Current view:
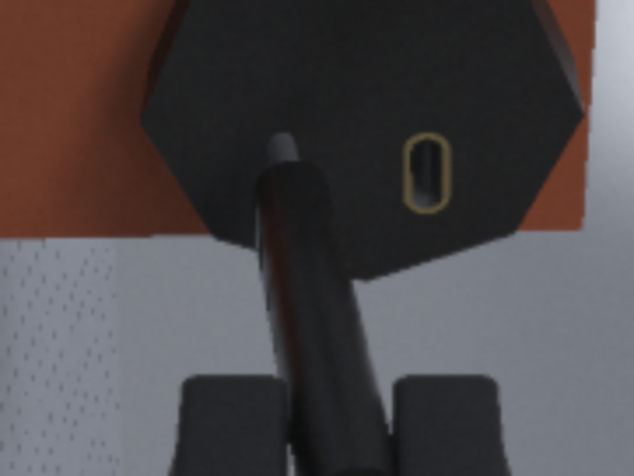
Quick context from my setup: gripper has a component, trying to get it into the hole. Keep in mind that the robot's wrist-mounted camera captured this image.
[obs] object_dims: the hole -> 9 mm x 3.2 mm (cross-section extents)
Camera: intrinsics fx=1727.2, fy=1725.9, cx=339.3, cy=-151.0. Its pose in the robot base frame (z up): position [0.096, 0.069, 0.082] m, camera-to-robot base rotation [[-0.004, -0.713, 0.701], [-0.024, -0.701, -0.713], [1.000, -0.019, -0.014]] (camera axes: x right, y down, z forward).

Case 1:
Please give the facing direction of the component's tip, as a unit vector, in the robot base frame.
[0.91, -0.39, -0.15]
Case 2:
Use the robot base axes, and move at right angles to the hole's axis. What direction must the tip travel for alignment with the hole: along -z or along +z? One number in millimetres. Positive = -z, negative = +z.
-14.1
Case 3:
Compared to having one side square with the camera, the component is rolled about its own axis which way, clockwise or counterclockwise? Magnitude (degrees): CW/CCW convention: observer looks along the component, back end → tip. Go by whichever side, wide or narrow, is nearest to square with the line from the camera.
clockwise, 9 deg
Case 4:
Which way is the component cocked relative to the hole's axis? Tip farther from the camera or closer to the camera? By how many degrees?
farther, 8 deg
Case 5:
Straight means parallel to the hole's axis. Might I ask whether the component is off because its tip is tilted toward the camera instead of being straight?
No
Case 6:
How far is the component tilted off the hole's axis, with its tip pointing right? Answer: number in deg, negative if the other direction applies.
-9
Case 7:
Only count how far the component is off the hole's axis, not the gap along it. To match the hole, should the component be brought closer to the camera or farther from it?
Farther
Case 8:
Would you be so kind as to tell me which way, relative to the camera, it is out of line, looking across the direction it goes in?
Toward the camera
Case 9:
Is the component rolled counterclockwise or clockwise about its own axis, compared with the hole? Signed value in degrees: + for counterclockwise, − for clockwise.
-1
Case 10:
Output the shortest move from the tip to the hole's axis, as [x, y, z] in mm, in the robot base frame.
[-1.2, -4.6, 14.1]
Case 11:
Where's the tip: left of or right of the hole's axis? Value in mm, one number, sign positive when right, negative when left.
-14.1
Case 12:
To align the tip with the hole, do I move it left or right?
right
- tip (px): (282, 168)
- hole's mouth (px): (426, 173)
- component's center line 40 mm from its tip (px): (343, 459)
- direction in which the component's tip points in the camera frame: [-0.14, -0.38, 0.92]
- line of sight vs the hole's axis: 41 deg
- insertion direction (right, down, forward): [0.00, -0.50, 0.86]
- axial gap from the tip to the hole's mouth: 4.3 mm
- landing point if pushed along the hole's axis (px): (283, 139)
